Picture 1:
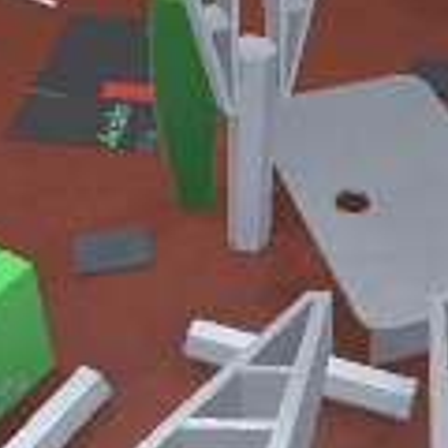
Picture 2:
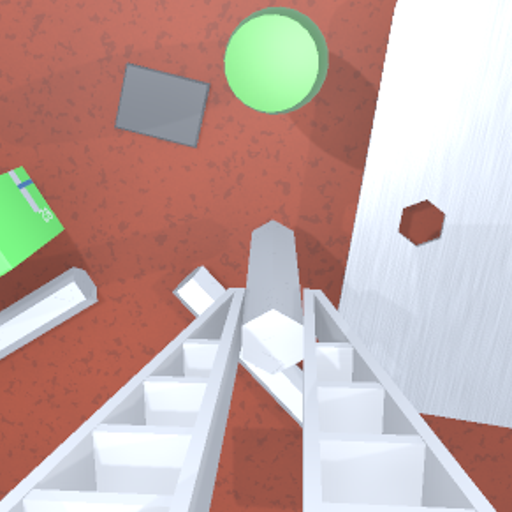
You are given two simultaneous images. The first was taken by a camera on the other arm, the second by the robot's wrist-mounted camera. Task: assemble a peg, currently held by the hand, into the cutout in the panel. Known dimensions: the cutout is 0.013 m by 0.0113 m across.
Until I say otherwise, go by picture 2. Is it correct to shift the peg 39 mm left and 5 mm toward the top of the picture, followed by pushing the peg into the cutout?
Not yet. That move goes the wrong way. Swing the peg's tail end 2° left, pivoting on its tip. Twist it 8° clockwise, as seen from its tail end. Shift the peg 39 mm right and 5 mm toward the top of the picture. Then guide it straight in.
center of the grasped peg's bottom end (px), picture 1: (248, 238)
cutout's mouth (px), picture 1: (352, 200)
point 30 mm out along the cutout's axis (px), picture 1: (357, 125)
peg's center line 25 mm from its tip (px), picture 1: (250, 172)
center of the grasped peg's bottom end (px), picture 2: (272, 242)
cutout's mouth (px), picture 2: (422, 223)
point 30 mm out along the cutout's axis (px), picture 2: (443, 255)
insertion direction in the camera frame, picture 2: [0.09, -0.28, 0.96]
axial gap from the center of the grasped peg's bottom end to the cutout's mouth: 4 mm
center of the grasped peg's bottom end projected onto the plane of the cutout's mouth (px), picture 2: (273, 238)
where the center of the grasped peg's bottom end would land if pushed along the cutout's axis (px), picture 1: (248, 248)
